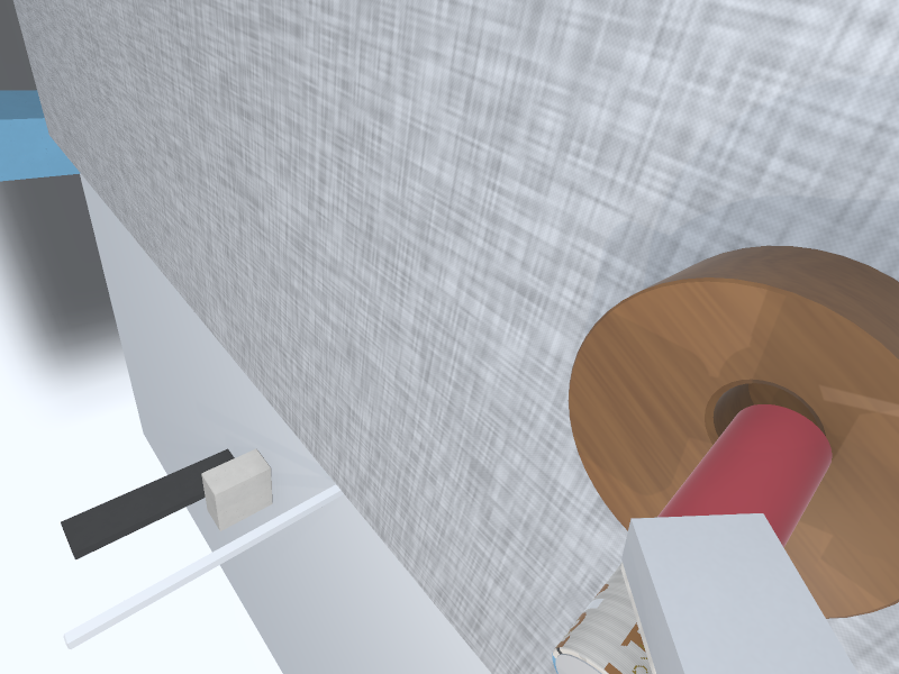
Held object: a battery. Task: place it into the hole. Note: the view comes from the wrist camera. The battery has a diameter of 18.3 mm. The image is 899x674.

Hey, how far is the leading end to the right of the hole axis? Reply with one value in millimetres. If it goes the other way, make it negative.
+3.8

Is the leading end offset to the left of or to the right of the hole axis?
right

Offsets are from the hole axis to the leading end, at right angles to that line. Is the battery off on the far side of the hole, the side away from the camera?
No

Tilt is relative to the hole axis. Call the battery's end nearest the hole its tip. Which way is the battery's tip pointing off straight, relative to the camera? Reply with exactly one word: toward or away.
toward
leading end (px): (779, 441)
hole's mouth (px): (760, 431)
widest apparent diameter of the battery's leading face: 106 px
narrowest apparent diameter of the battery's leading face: 66 px
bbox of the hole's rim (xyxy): [710, 385, 818, 475]
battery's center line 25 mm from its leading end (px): (726, 520)
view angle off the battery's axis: 43°
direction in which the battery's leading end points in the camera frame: [0.71, -0.47, 0.53]
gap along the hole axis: 1.7 mm
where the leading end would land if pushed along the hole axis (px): (782, 437)
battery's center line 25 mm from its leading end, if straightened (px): (731, 501)
